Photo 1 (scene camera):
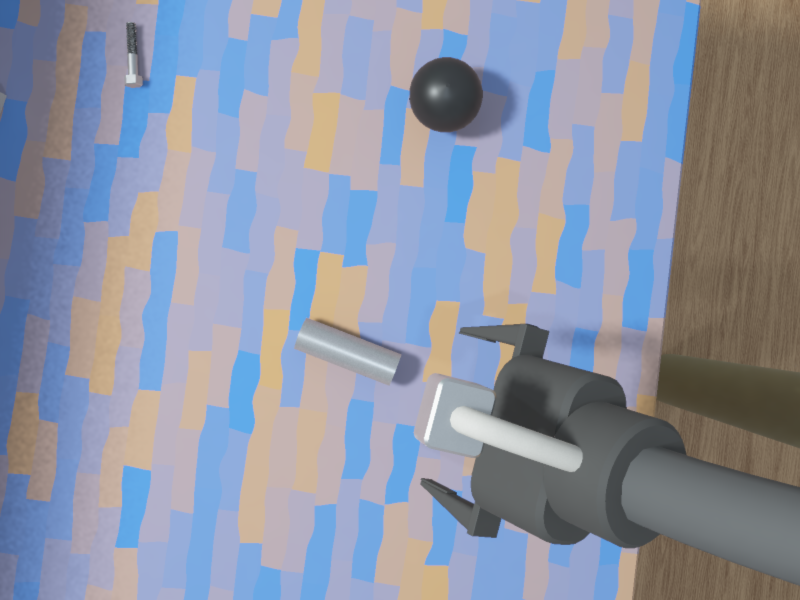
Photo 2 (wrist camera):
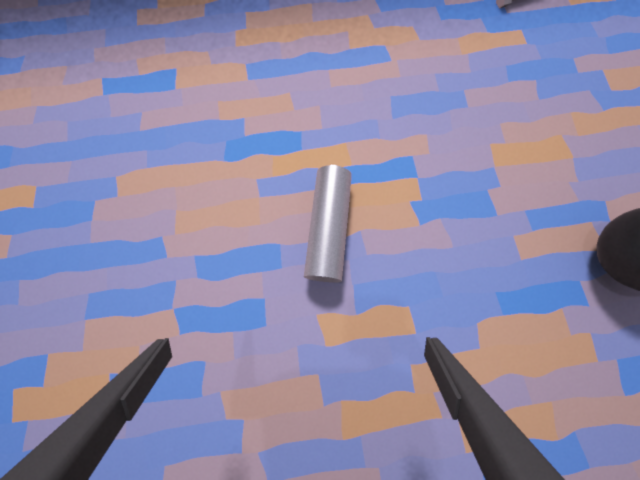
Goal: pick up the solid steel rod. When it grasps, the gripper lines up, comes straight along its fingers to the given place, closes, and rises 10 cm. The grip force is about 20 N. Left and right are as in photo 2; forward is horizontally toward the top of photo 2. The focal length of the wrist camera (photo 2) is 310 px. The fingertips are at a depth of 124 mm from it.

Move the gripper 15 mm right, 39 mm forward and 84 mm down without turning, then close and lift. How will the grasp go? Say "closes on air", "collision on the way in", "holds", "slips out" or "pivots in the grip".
holds

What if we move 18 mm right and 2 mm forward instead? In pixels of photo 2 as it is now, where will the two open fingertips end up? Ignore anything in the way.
(216, 342) and (470, 341)

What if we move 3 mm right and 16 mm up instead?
(157, 350) and (448, 349)
